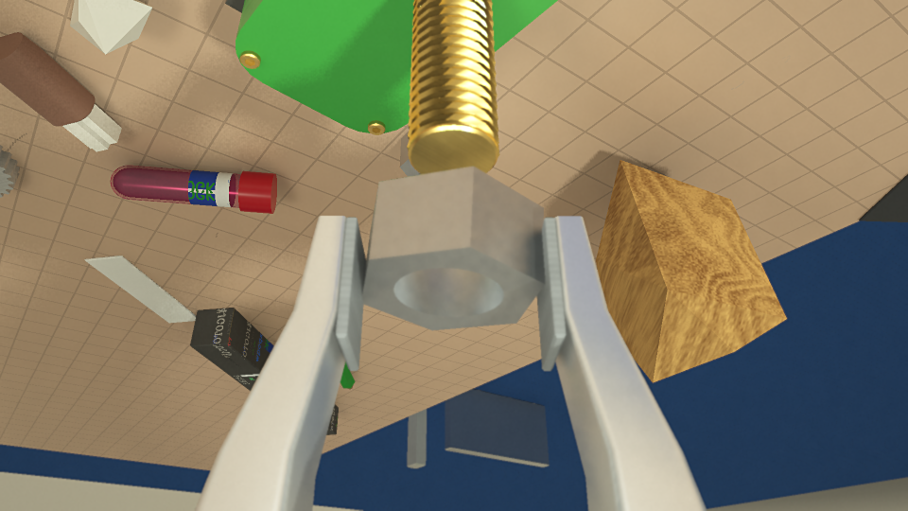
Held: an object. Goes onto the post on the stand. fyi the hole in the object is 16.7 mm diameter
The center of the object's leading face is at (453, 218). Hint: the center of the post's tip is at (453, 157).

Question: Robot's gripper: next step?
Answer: Tilt the object's tail end 3 deg right, pivoting on its leading end. Shift the object 0.8 mm toward the camera. Then slide it straight on.
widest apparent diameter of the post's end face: 85 px
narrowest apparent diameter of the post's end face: 53 px
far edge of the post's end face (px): (453, 183)
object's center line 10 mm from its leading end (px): (450, 273)
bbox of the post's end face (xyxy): [410, 129, 495, 183]
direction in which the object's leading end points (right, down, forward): [0.05, -0.87, 0.49]

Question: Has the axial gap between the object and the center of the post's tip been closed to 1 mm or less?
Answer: no
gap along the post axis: 11.8 mm
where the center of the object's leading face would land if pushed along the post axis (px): (453, 160)
